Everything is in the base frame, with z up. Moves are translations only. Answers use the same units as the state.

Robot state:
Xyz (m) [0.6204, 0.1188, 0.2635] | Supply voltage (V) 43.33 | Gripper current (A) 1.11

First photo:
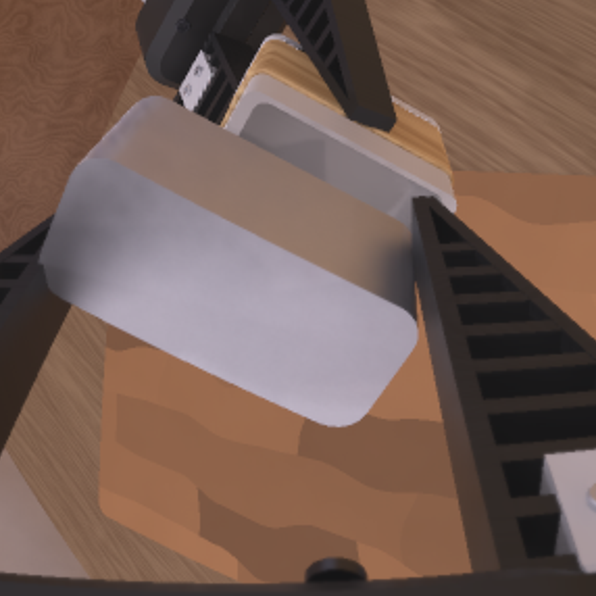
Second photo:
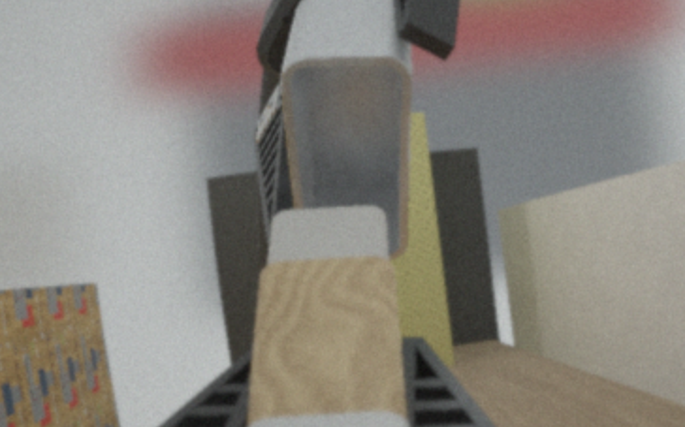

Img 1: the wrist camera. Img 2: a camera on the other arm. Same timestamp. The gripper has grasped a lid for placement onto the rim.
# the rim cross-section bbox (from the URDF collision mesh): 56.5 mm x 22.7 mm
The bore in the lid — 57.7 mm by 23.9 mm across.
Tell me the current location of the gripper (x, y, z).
[0.6204, 0.1188, 0.2635]
